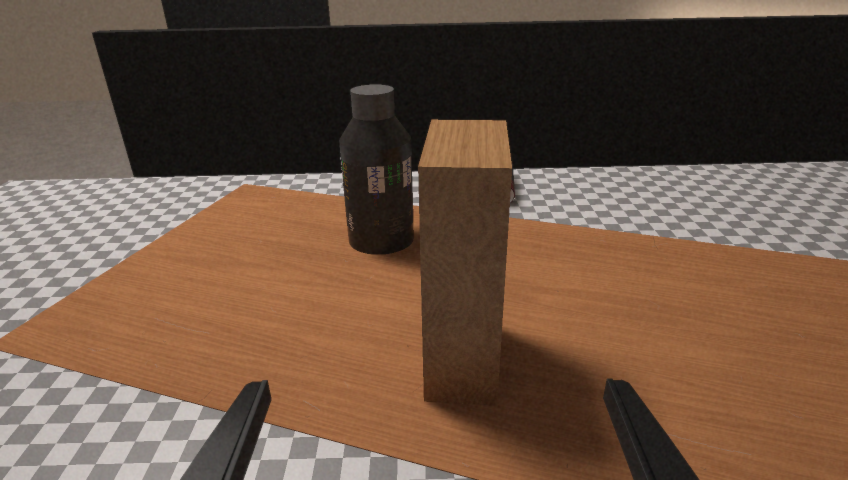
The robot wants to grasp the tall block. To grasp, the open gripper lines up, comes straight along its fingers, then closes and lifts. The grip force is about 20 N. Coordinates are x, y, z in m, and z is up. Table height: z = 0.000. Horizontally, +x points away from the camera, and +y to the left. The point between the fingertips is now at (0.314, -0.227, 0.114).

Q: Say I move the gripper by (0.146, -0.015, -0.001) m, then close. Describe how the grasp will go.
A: It's held firmly, and lifts cleanly.
